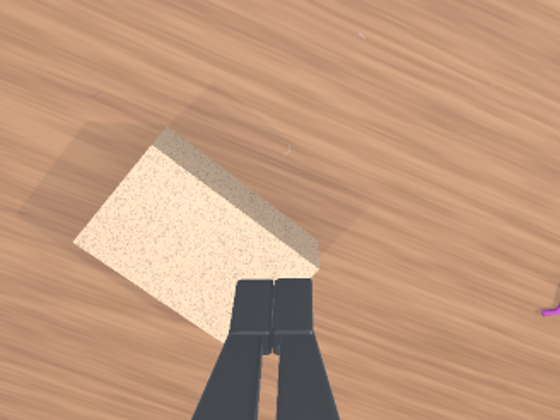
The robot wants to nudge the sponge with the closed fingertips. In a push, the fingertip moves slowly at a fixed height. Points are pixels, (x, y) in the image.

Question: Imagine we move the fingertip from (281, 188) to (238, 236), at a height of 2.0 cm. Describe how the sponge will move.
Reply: It slides, and turns clockwise by about 10° (seen from above).
